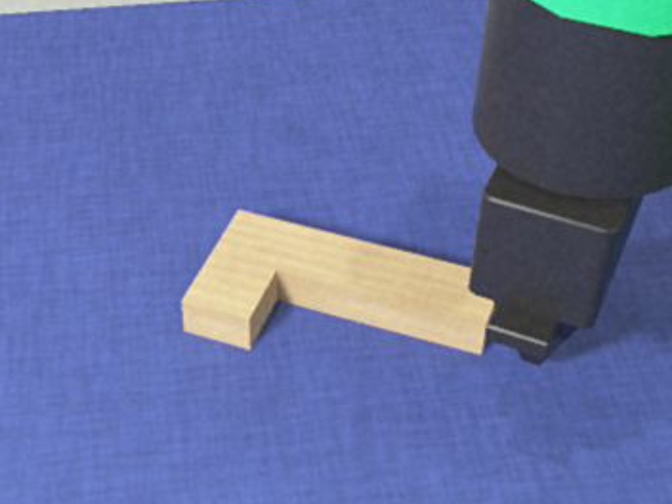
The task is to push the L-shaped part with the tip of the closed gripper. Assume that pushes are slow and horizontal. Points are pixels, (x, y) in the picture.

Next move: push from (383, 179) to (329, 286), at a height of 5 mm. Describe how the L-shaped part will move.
It slides along with almost no turn.
